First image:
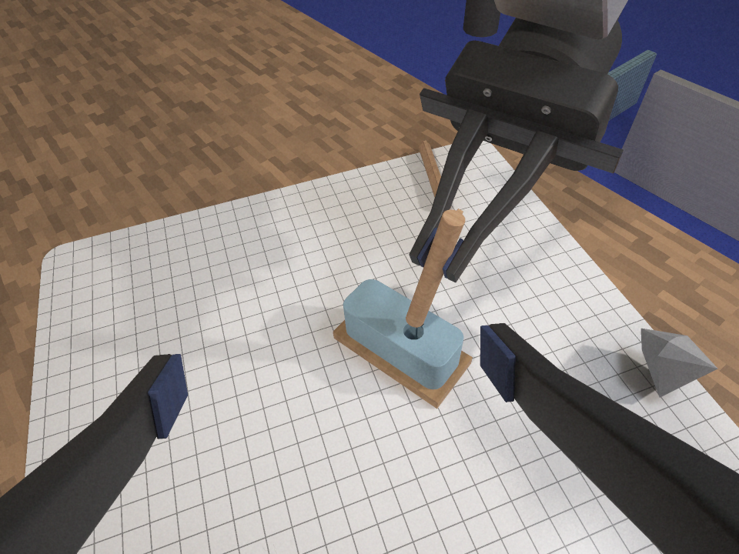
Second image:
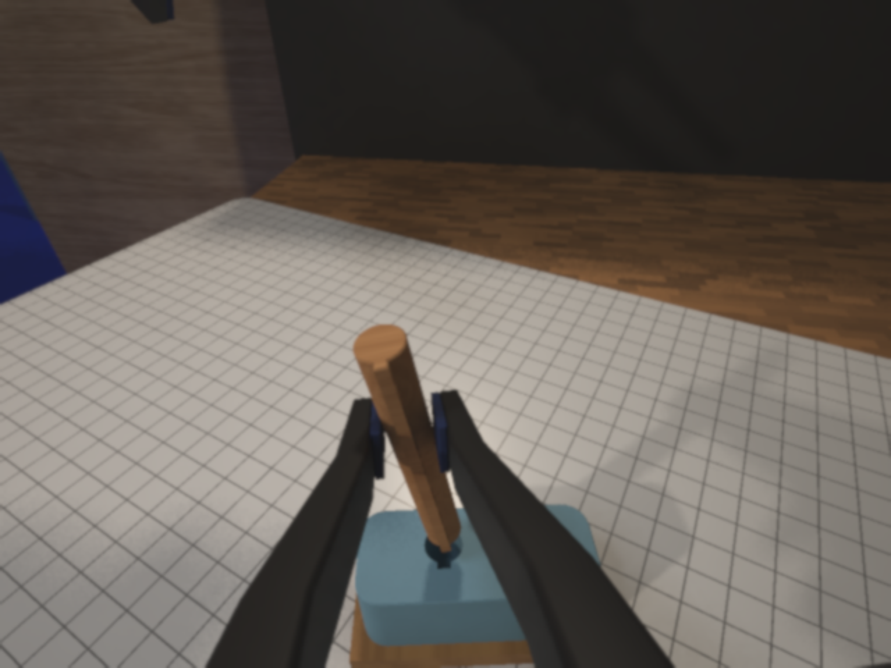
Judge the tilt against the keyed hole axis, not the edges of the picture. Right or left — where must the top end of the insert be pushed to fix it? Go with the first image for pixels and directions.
It must be pushed to the left.
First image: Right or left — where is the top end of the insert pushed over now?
It is pushed over to the right.
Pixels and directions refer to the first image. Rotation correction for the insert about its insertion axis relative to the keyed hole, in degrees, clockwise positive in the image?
+5
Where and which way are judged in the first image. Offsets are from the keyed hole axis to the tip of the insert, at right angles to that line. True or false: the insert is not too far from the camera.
False
